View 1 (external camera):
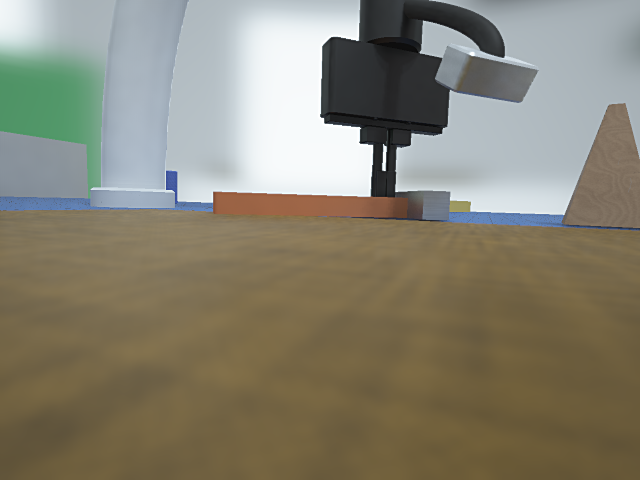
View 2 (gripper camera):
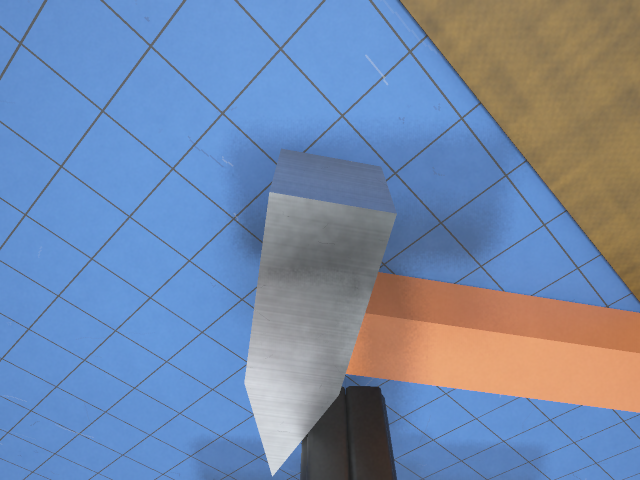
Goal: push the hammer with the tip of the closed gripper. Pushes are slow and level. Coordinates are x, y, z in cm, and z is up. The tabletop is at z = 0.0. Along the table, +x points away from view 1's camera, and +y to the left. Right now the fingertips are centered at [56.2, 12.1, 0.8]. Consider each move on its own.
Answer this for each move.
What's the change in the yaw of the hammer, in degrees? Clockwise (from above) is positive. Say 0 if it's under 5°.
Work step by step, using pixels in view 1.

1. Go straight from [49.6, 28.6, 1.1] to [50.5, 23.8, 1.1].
Center of mass: [405, 204]
Path: [178, 198] to [244, 200]
Looking along the push, its line passes 0.1 cm right of the center of mass.
That leaves almost no lever to turn it.
Answer: 0

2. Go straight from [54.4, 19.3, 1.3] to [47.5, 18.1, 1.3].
Center of mass: [405, 204]
Path: [303, 198] to [317, 198]
Looking along the push, its line passes 8.3 cm right of the center of mass.
Pushing on the right turns it counterclockwise.
Answer: -35

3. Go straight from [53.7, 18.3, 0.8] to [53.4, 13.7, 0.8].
Center of mass: [405, 204]
Path: [315, 205] to [369, 206]
The line of the push goes through the center of mass.
The fingertip meets that side 74° from head-on, so it slides along it, and the force ends up right of the center of mass.
That turns it counterclockwise.
Answer: -13

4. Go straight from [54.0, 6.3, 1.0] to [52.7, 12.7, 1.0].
Center of mass: [405, 204]
Path: [452, 206] to [382, 204]
The line of the push goes through the center of mass.
That leaves almost no lever to turn it.
Answer: 0
